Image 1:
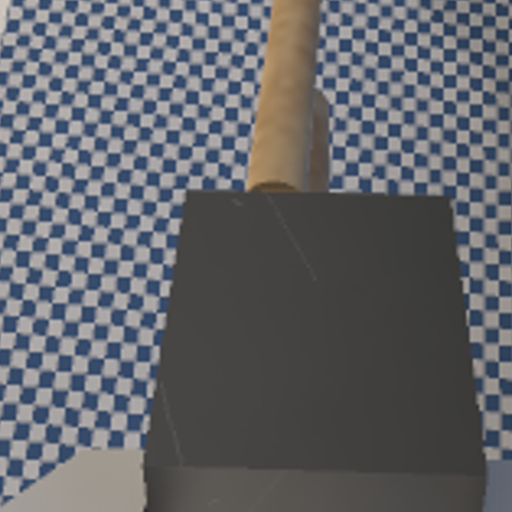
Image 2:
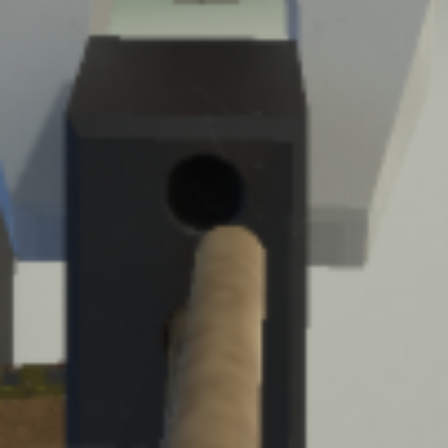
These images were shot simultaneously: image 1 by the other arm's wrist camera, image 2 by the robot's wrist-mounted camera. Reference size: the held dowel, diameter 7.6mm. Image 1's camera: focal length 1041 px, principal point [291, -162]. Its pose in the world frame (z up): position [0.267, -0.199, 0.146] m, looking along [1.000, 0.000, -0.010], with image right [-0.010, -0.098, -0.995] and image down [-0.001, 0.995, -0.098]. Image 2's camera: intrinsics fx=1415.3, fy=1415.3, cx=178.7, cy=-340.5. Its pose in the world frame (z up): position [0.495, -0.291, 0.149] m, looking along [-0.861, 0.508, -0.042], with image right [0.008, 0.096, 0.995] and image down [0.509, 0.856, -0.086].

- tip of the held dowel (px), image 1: [275, 202]
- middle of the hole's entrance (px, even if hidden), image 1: [298, 232]
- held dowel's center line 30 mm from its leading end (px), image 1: [293, 38]
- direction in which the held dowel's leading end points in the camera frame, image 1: [-0.07, 0.50, -0.86]
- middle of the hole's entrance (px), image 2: [204, 194]
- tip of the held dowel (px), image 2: [230, 259]
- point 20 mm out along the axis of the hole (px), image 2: [201, 276]
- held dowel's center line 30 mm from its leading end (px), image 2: [217, 403]
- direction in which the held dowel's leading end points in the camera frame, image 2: [0.08, -0.01, 1.00]
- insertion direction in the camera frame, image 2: [0.03, -0.04, 1.00]
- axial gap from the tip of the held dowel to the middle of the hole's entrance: 8 mm
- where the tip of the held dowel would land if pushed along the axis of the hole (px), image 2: [230, 228]
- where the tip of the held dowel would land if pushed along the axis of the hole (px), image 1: [272, 255]

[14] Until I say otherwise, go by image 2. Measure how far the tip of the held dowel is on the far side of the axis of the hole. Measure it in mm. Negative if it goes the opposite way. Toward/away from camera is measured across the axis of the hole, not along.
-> 4

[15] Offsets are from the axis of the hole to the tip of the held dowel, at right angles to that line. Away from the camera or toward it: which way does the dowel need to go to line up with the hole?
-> toward

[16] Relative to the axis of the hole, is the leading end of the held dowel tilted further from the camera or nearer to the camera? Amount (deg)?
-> further, 2°

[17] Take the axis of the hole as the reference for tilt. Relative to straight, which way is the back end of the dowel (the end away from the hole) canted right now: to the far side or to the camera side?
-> Camera side

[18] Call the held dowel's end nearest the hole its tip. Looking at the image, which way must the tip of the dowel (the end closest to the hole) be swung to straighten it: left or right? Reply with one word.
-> left

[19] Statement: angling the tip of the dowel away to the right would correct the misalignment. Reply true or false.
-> false
